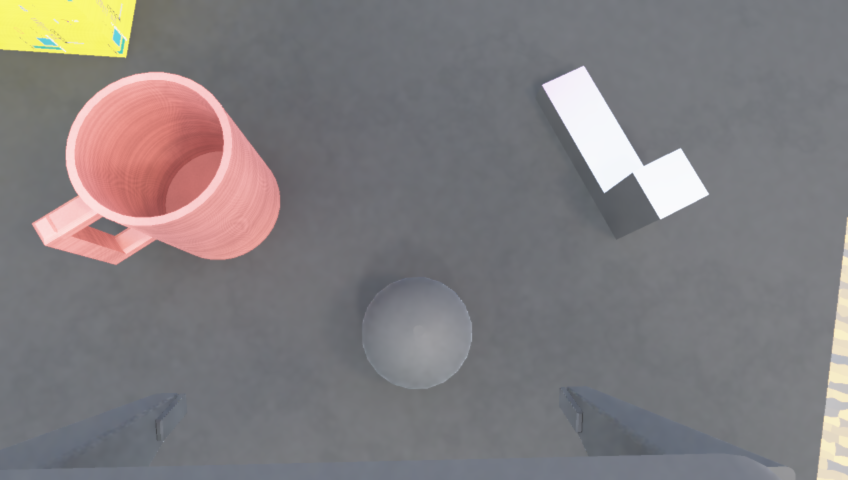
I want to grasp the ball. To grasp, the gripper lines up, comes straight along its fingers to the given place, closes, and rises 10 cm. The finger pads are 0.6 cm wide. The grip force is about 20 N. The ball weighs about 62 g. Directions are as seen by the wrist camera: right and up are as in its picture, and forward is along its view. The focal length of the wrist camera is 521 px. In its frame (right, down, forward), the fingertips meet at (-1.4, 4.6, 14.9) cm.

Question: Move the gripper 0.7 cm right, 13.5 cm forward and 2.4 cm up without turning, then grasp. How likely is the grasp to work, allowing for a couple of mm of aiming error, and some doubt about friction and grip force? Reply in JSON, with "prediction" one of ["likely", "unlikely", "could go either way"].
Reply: {"prediction": "unlikely"}

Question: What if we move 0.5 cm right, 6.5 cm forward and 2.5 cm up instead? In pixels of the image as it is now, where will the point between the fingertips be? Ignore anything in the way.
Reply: (403, 289)

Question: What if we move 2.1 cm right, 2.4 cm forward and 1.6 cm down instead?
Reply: (445, 425)

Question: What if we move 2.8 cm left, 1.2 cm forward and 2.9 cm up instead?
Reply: (289, 292)

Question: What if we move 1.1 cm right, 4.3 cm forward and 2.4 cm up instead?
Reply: (417, 298)

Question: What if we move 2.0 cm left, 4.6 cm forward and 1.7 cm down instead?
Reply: (333, 407)

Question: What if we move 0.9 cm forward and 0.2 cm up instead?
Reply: (378, 384)

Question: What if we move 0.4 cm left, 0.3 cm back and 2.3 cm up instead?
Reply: (362, 321)

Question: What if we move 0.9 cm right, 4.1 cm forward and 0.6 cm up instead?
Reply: (410, 349)
